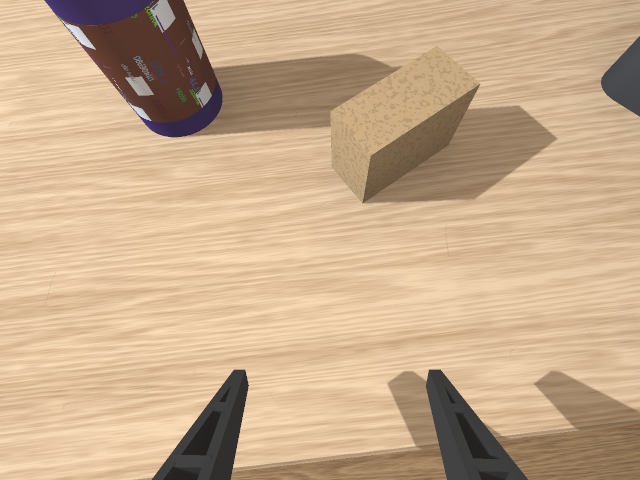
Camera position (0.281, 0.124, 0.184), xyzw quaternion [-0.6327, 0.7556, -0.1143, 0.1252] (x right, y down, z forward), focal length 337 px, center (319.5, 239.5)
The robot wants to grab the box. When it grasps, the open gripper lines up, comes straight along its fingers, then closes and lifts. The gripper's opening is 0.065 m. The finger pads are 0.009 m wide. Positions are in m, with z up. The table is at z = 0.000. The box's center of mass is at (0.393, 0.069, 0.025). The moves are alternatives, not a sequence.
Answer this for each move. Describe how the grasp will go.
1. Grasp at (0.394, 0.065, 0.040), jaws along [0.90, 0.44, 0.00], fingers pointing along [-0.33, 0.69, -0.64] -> It's held firmly, and lifts cleanly.
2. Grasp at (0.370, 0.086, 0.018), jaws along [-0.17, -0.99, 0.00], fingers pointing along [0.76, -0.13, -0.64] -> It slips out as the fingers close.
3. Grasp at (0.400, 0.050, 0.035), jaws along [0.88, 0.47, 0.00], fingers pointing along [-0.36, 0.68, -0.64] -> It's held firmly, and lifts cleanly.
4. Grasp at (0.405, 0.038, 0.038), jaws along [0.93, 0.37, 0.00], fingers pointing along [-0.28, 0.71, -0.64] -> It's held firmly, and lifts cleanly.
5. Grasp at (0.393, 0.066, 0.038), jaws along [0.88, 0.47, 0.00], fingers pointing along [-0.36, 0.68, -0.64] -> It's held firmly, and lifts cleanly.
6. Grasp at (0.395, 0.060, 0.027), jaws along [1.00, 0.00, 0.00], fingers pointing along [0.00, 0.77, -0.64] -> It's held firmly, and lifts cleanly.
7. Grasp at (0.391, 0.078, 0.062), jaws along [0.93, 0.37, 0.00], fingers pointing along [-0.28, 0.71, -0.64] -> The fingers miss it, and close on air.
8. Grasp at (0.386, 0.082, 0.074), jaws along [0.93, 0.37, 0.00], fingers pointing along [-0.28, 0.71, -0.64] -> The fingers miss it, and close on air.
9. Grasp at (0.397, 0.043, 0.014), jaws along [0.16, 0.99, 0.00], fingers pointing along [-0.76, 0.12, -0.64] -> A finger hits the box on the way in.
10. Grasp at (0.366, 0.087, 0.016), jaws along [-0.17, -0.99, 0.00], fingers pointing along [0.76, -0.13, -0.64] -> It slips out as the fingers close.
